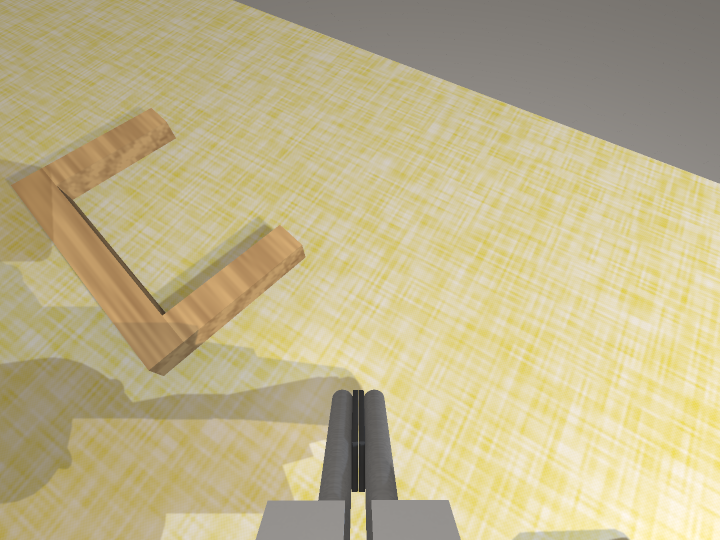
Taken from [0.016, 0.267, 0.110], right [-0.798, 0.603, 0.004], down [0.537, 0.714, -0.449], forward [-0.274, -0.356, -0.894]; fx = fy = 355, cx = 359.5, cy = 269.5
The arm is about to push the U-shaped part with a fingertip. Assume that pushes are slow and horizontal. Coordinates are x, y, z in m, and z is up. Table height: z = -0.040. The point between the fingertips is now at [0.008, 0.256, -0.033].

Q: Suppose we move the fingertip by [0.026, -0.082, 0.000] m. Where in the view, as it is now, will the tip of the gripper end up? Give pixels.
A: [198, 288]

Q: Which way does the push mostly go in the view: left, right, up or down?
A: left

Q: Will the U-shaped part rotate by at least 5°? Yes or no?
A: No
